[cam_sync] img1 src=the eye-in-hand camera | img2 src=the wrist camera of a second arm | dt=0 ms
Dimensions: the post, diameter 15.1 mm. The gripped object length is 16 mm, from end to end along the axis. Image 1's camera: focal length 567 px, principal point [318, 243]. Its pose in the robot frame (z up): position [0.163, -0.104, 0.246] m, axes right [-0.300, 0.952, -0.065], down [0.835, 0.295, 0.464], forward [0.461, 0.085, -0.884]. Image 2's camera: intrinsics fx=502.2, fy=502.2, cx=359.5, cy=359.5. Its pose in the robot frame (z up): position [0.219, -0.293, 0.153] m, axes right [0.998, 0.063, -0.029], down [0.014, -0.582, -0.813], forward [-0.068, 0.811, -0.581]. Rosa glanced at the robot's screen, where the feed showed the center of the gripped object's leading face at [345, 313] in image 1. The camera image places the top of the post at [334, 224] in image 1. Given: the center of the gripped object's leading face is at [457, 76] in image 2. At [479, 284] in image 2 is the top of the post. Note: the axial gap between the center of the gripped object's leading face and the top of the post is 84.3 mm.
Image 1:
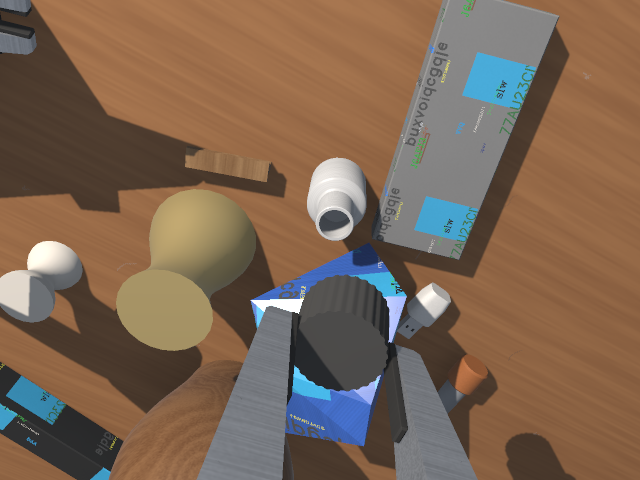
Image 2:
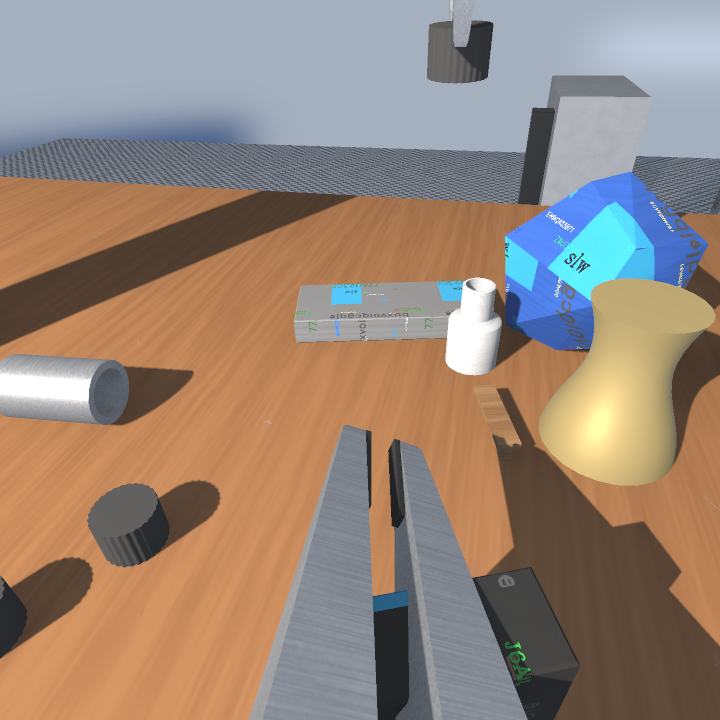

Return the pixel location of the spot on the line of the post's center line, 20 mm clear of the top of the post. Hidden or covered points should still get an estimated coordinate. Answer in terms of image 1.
[332, 248]

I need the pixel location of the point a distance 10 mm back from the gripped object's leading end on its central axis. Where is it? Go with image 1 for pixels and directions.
[341, 336]

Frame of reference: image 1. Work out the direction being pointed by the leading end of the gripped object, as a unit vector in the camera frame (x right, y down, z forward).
[0.13, -0.43, 0.89]

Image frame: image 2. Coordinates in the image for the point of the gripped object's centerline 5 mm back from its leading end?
[458, 61]

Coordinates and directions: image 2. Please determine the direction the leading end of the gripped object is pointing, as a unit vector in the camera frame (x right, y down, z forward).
[0.04, 0.77, 0.64]

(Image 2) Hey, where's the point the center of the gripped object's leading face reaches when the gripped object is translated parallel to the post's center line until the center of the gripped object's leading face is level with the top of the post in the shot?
[441, 284]

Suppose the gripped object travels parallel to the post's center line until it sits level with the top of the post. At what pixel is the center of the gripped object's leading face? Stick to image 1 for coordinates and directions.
[350, 186]

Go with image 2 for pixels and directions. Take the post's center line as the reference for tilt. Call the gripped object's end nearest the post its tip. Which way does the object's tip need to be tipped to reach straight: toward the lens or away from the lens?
Toward the lens, by 4°.

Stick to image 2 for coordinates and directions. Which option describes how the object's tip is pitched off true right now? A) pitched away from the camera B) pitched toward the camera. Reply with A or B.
A

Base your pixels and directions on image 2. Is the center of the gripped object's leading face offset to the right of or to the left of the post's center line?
left

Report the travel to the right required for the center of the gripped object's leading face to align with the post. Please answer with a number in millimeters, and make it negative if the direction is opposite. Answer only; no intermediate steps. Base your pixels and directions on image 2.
17.1

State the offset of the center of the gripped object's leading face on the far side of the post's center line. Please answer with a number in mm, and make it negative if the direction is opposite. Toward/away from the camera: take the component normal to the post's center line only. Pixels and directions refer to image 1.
-16.4
